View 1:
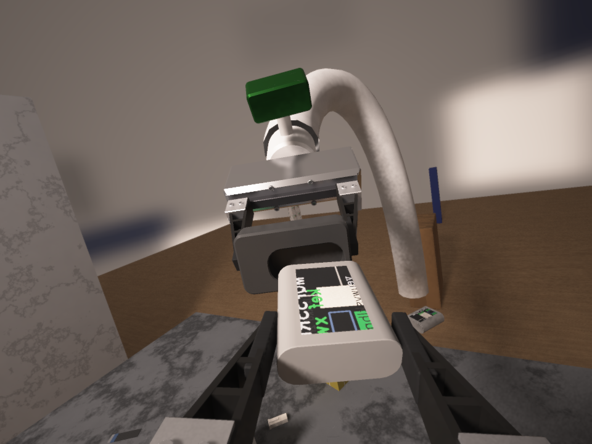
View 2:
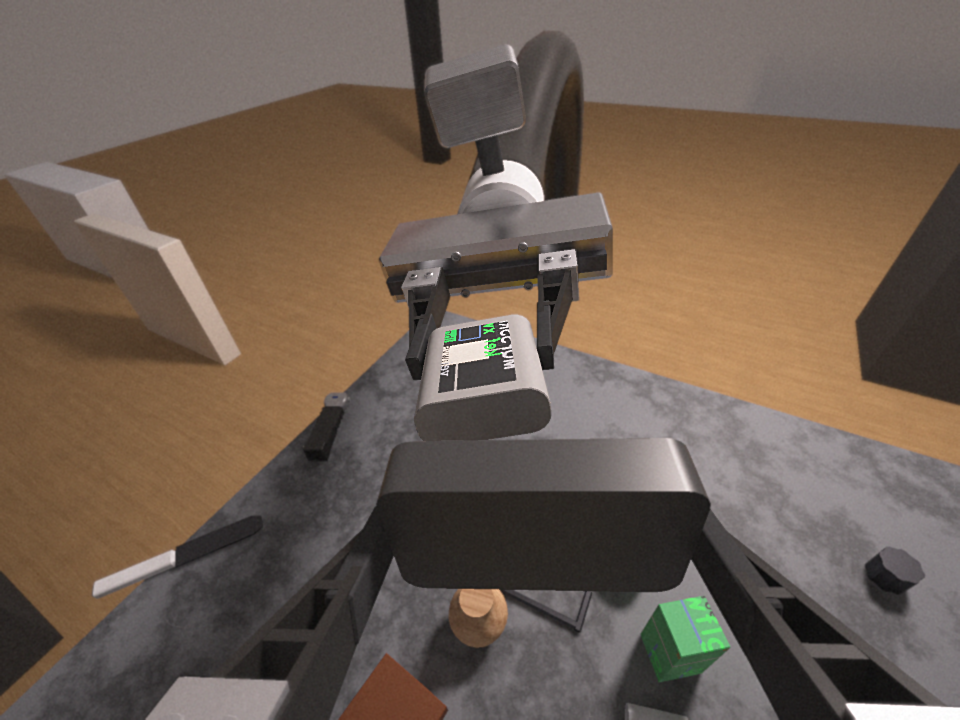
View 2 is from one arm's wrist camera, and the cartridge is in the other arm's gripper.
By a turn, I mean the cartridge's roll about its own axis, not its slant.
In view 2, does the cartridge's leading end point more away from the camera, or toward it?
toward
